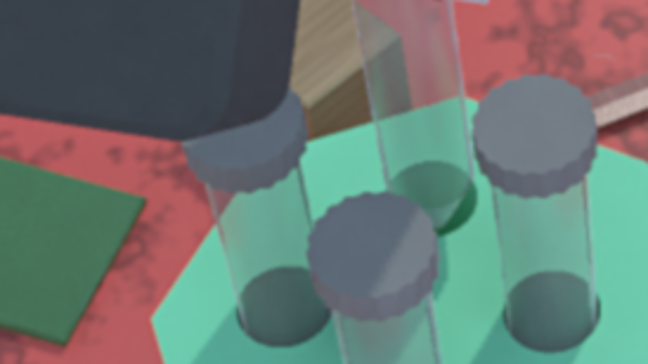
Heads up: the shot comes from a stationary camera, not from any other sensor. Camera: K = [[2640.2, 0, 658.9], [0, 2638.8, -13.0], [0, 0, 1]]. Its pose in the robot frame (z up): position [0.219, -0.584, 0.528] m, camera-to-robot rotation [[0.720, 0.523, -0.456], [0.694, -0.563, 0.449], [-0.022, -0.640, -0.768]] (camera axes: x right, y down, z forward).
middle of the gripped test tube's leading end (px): (436, 219)
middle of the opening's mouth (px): (430, 199)
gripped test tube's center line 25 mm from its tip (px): (422, 129)
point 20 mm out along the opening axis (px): (419, 128)
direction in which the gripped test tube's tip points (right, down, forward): [0.03, 0.64, 0.77]
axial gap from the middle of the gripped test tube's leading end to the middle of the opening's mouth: 1.3 mm
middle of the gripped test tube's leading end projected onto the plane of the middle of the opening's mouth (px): (437, 223)
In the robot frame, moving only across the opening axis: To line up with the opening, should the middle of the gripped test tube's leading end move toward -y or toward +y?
+y
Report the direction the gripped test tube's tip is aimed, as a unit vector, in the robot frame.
[0.00, 0.00, -1.00]
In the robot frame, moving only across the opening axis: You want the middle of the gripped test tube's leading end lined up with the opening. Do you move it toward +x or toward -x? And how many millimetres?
4.5 mm -x
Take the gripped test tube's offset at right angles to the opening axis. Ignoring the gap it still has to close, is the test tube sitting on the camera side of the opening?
Yes
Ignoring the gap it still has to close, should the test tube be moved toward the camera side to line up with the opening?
No
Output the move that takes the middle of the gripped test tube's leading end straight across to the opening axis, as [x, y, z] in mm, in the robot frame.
[-4.5, 2.7, 0.0]
